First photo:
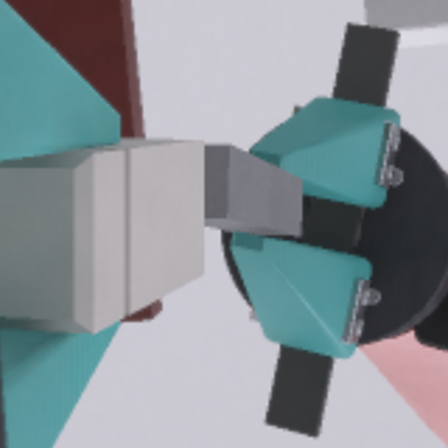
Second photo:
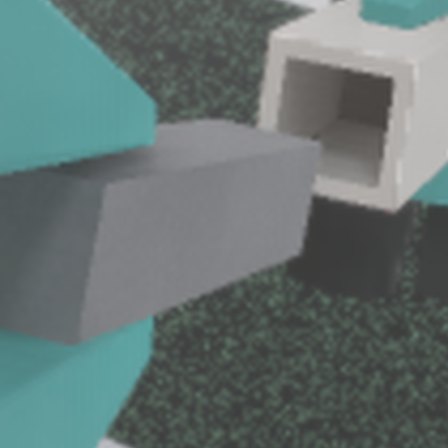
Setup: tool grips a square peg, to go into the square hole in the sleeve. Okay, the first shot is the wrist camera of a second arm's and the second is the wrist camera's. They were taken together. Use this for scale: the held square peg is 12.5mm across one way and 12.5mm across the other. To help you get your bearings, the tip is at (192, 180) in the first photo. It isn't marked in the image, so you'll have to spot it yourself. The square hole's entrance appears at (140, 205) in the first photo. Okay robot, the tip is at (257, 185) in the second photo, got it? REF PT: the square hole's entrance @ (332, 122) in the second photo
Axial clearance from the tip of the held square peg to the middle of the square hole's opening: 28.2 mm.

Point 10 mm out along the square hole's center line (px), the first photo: (161, 199)
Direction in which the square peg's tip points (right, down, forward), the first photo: [-0.28, -0.16, -0.95]
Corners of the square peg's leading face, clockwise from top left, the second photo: (215, 118), (322, 142), (300, 253), (194, 228)
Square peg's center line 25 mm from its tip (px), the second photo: (184, 204)
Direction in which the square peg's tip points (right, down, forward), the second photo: [0.28, -0.03, 0.96]
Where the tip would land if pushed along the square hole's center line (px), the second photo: (328, 135)
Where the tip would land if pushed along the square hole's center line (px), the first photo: (138, 193)

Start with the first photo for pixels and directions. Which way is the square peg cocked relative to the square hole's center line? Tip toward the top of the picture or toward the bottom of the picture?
Up

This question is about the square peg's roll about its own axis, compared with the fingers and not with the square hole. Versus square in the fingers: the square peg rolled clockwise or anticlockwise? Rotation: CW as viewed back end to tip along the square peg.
Clockwise
